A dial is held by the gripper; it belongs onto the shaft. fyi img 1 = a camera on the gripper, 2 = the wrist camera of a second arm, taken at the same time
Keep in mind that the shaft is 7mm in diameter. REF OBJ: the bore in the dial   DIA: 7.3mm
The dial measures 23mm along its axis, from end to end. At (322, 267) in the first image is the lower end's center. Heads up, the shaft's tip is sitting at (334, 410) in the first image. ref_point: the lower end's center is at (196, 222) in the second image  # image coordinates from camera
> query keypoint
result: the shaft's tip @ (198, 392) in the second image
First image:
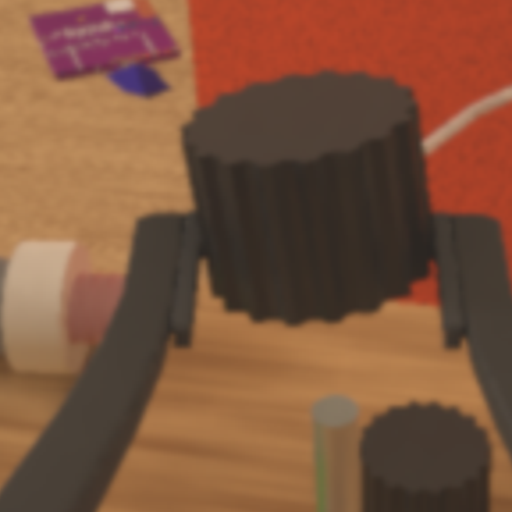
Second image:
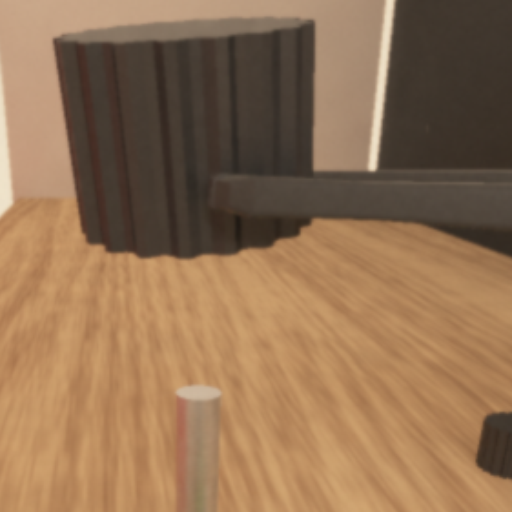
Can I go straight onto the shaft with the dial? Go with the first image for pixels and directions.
No. Swing the dial's top 6° right and 7° towards the camera, pivoting on its lower end. Move the dial 0.001 m right and 0.001 m towards the camera. Then guide it straight on.
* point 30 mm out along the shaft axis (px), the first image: (328, 240)
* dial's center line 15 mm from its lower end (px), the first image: (307, 169)
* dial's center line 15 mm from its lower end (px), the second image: (189, 102)
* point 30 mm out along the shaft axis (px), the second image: (202, 183)
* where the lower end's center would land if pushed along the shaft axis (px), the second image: (194, 395)
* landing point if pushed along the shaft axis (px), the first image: (328, 406)
